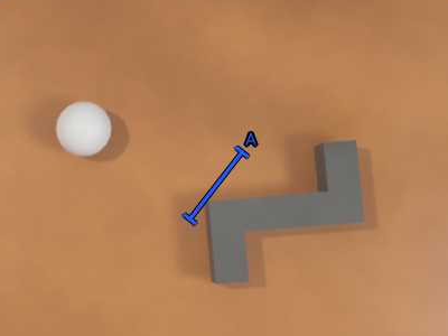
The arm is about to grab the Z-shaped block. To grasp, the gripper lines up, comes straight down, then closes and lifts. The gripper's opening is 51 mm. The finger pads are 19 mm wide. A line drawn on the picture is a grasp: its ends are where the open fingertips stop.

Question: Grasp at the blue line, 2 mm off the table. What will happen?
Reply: A finger catches its edge, and pushes it aside.
